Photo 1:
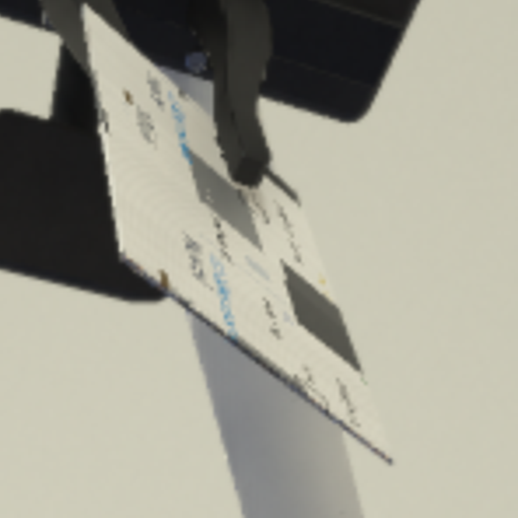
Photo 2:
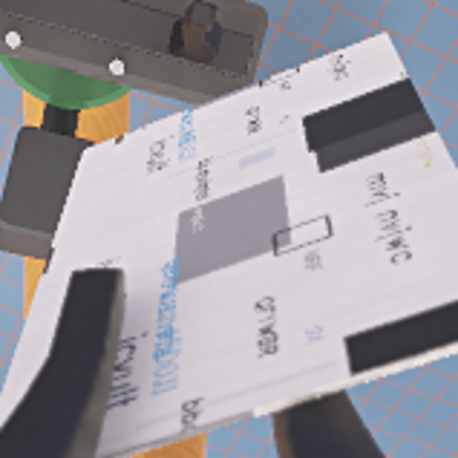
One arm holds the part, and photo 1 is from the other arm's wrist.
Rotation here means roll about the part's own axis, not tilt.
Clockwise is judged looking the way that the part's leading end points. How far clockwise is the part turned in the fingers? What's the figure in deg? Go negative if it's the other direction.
-22
